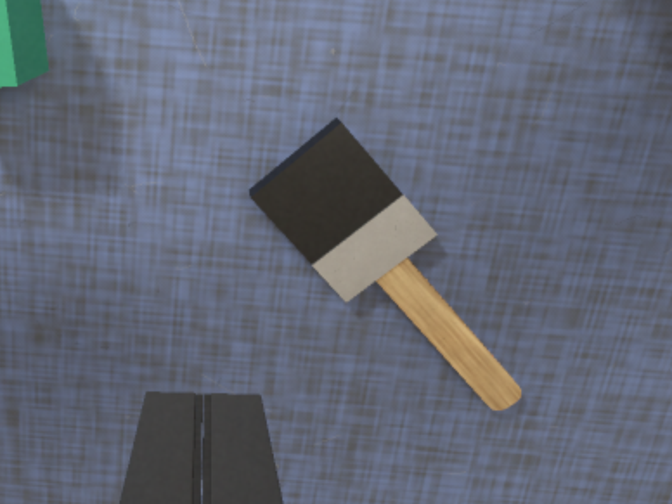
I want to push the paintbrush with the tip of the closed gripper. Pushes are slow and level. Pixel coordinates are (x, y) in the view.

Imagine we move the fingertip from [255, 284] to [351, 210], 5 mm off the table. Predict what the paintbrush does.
It slides, and turns clockwise by about 25° (seen from above).
